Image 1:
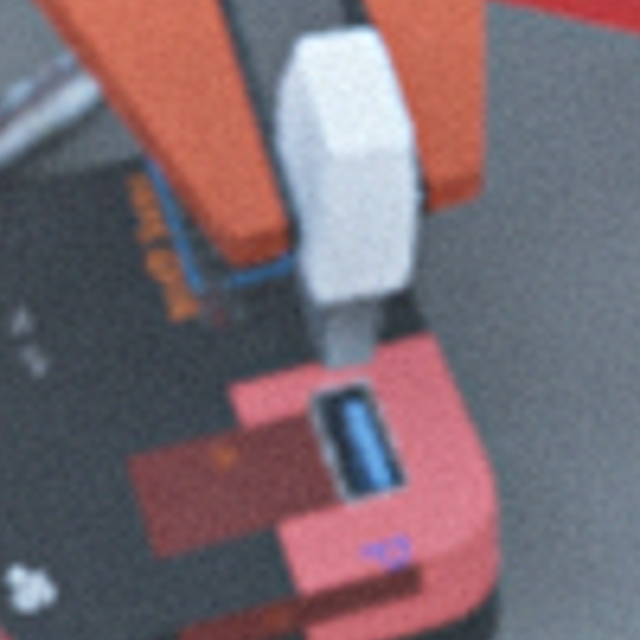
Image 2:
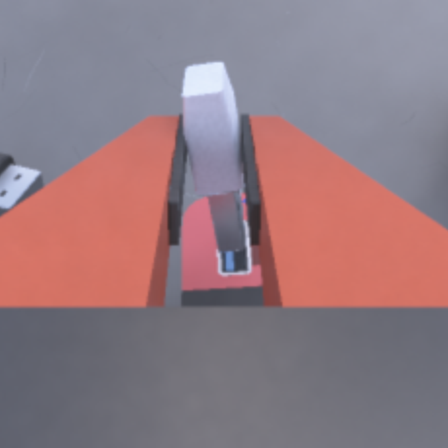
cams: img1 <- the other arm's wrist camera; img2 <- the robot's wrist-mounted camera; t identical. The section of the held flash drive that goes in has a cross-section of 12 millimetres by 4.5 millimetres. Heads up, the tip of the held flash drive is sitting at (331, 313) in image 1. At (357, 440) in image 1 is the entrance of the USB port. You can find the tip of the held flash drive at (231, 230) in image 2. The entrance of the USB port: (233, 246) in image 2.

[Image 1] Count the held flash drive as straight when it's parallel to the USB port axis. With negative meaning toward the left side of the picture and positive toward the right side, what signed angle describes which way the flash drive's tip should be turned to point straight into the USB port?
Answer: +7°

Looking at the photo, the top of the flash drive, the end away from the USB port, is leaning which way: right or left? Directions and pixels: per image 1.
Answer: right

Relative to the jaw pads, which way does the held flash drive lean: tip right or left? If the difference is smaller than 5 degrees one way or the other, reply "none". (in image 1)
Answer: Left

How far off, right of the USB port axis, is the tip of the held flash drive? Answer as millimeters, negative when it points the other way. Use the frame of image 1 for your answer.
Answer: -0.9

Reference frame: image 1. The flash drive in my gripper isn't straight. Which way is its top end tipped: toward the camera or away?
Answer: Toward the camera.

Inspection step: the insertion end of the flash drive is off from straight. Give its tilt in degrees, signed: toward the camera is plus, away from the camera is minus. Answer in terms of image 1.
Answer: -8°

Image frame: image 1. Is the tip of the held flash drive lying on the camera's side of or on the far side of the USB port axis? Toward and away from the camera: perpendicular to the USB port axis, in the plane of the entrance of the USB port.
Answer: Far side

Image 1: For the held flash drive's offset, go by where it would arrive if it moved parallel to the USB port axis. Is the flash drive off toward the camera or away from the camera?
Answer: away from the camera

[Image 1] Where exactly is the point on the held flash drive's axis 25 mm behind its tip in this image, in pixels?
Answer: (350, 128)

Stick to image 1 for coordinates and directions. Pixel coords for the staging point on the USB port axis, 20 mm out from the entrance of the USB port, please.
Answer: (339, 283)

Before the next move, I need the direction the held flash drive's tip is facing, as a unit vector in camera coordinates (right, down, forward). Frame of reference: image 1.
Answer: [-0.10, 0.59, 0.80]

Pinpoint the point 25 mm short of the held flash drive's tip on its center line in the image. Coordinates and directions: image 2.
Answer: (208, 103)

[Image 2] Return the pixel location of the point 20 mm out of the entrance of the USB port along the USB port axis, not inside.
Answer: (228, 164)

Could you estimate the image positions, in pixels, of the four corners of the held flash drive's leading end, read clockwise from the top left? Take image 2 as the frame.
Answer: (219, 211), (243, 208), (244, 250), (218, 254)

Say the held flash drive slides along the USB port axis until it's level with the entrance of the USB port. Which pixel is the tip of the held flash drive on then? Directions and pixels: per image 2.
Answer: (233, 271)

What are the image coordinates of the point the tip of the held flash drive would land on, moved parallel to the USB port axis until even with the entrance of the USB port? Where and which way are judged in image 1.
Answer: (341, 390)

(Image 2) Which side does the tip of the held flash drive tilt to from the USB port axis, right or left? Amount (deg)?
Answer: Right, 6 degrees

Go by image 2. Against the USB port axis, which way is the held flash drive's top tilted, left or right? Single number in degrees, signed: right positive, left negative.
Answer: -6

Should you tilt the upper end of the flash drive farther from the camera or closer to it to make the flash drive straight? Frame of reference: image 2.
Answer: closer
